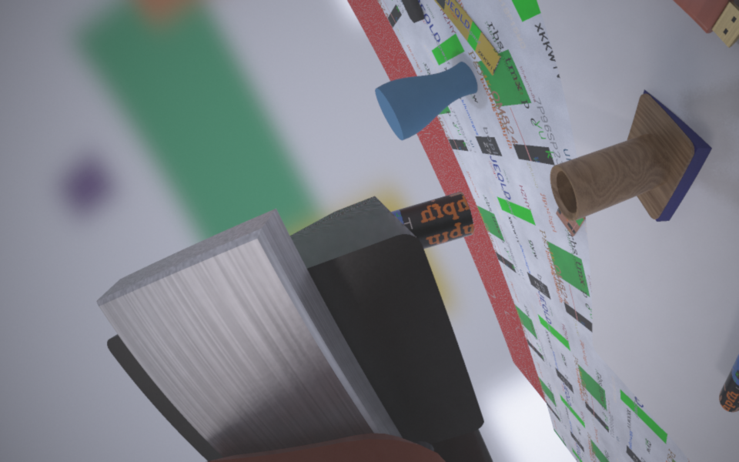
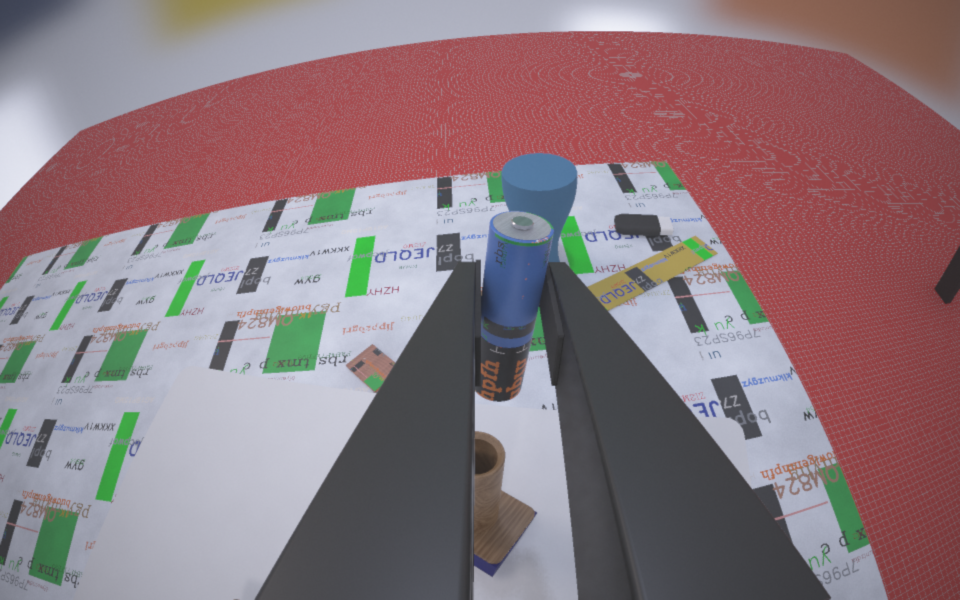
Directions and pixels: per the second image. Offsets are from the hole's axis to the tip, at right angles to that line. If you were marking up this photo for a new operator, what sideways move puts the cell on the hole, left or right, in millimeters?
Left, 7 mm

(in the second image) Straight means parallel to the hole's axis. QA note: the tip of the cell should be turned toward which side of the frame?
Right
